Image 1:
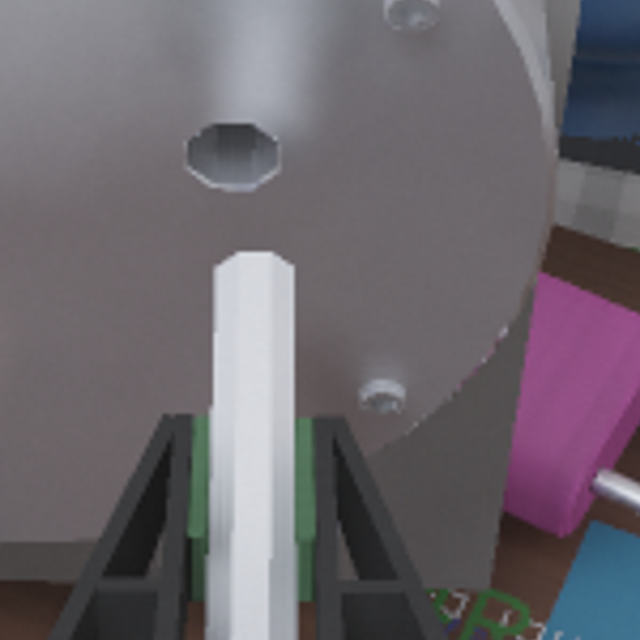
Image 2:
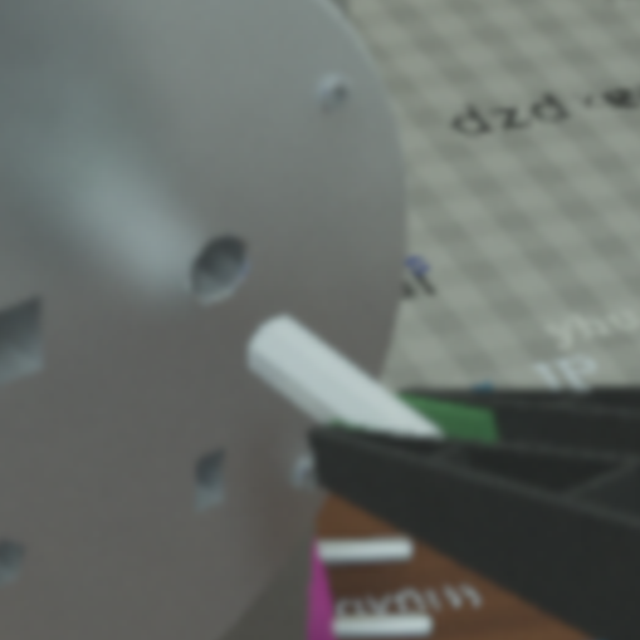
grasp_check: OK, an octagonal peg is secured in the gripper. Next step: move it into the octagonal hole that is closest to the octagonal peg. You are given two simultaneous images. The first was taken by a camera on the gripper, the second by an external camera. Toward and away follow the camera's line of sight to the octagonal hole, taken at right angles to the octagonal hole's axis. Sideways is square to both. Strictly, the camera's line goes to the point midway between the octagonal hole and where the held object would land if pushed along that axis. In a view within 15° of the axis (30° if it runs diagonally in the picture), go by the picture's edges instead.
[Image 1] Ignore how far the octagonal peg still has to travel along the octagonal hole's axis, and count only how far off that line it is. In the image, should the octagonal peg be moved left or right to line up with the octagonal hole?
Left
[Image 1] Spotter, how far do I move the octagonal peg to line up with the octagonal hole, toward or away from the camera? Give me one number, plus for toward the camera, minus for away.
+8 mm
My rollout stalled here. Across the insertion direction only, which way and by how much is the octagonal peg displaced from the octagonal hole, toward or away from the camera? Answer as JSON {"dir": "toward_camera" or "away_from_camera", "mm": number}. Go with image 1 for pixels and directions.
{"dir": "away_from_camera", "mm": 8}
